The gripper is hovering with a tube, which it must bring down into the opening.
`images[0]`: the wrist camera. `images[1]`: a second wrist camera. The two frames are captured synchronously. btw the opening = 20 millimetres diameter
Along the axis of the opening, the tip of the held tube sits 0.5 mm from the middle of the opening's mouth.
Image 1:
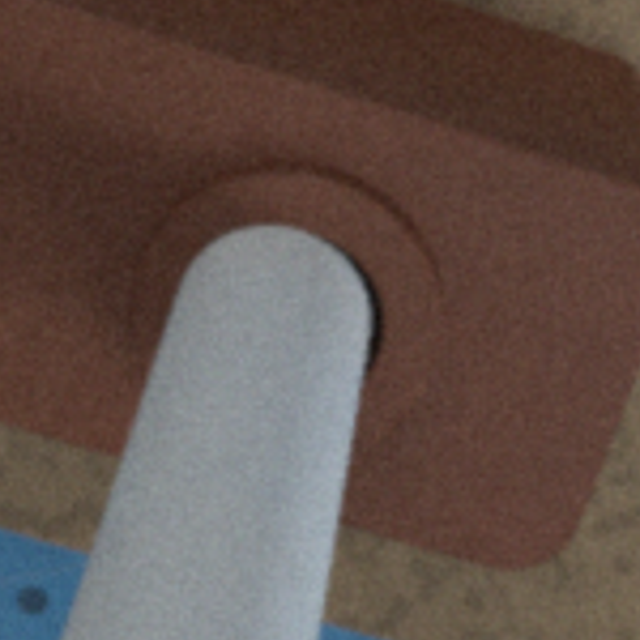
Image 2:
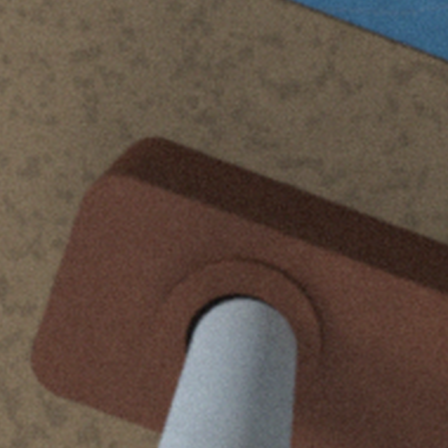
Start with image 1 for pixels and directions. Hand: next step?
Move the tube 1.4 mm right and 0.7 mm away from the camera. Then slide it straight in.
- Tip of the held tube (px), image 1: (272, 317)
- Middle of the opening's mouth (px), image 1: (285, 323)
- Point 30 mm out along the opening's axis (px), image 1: (267, 446)
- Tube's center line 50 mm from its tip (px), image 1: (216, 543)
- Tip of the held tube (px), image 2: (244, 350)
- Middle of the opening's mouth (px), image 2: (237, 345)
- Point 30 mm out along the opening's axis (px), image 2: (221, 395)
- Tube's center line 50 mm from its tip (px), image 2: (227, 438)
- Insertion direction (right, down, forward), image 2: [0.02, -0.27, 0.96]
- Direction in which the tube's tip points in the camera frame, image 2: [-0.02, -0.25, 0.97]
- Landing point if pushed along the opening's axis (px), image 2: (244, 349)
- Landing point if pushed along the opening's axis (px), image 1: (273, 315)
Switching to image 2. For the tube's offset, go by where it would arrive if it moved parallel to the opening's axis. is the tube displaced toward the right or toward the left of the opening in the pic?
toward the right
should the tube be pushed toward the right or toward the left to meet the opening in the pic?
toward the left
